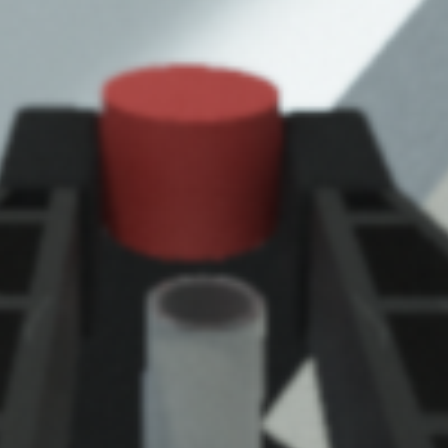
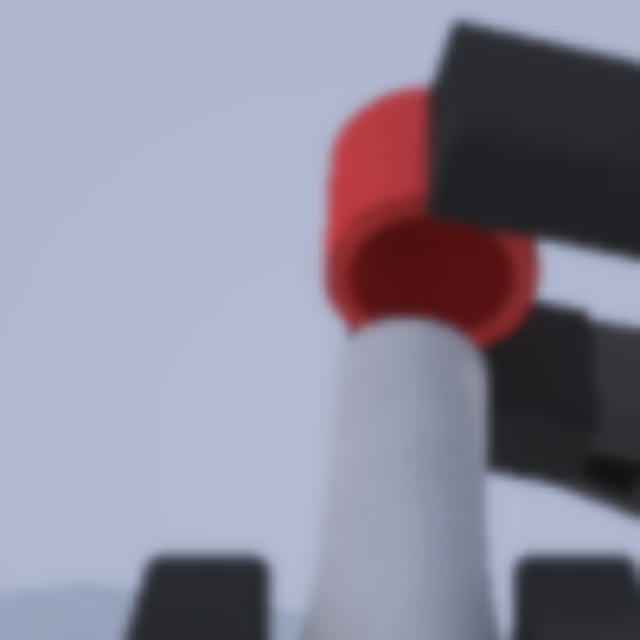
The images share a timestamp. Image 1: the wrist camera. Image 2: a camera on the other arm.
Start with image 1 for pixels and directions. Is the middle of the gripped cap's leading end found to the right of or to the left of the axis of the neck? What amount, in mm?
left, 1.7 mm
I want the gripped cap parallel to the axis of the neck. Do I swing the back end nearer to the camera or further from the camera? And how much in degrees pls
0°
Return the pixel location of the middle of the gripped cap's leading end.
(190, 222)
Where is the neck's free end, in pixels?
(205, 301)
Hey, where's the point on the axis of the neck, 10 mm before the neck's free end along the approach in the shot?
(207, 209)
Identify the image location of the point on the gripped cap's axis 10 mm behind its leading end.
(191, 125)
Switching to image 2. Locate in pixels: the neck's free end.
(407, 373)
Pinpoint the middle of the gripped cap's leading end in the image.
(430, 279)
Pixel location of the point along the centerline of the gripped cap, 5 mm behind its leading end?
(431, 237)
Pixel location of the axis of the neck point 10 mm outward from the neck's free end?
(410, 285)
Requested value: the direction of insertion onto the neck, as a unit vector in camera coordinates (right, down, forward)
[-0.04, 0.73, -0.68]
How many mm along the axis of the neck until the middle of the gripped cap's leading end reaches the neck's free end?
9.2 mm
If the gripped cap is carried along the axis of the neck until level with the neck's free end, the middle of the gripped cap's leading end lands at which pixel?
(429, 361)
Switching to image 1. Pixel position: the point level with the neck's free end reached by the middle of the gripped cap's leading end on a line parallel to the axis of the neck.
(188, 307)
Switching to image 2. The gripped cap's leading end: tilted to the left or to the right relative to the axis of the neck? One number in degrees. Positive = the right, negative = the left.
0
